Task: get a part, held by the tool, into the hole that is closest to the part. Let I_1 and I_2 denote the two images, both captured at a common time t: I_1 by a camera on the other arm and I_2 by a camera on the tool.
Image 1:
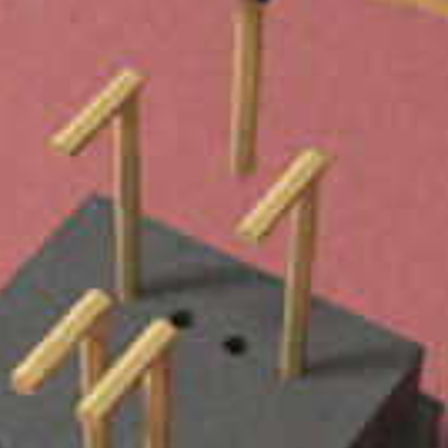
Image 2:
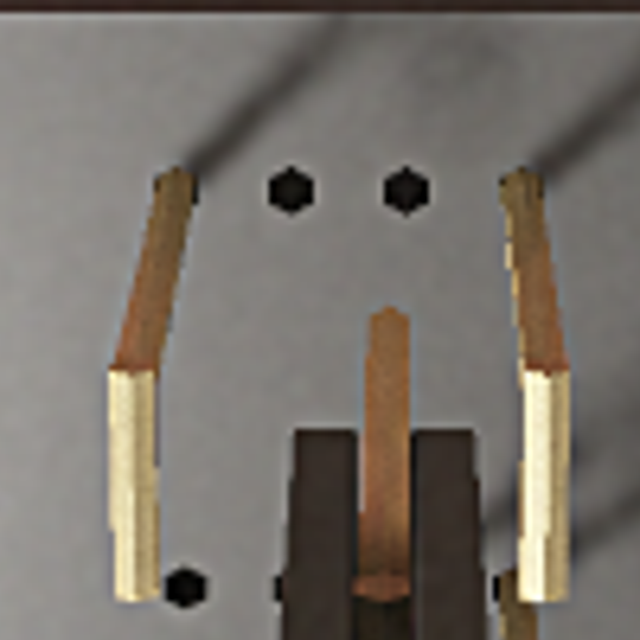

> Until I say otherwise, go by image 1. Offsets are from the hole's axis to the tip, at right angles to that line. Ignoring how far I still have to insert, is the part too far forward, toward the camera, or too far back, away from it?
It's too far back.
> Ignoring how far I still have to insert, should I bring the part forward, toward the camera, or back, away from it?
I should bring it forward.
